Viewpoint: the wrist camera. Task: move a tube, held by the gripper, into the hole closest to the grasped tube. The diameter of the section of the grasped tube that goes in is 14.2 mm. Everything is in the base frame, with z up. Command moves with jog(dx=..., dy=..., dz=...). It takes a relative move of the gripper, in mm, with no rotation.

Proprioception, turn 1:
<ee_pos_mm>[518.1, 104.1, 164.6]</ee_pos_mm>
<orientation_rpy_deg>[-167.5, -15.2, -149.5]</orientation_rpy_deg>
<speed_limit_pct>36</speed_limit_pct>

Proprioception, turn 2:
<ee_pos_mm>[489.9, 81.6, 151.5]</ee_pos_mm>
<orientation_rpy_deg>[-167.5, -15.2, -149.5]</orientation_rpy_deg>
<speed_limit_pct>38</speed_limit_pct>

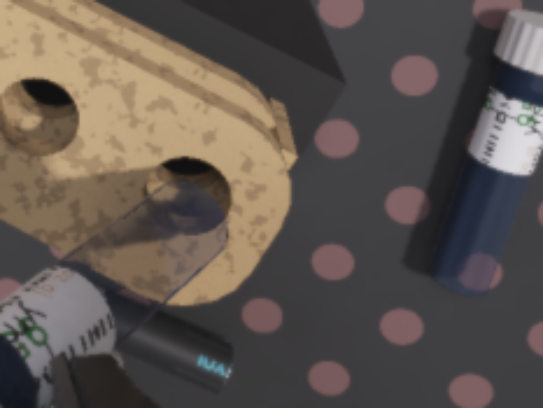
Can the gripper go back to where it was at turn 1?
jog(dx=28.2, dy=22.5, dz=13.1)
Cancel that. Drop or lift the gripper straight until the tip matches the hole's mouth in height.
jog(dx=0.0, dy=0.0, dz=-8.9)
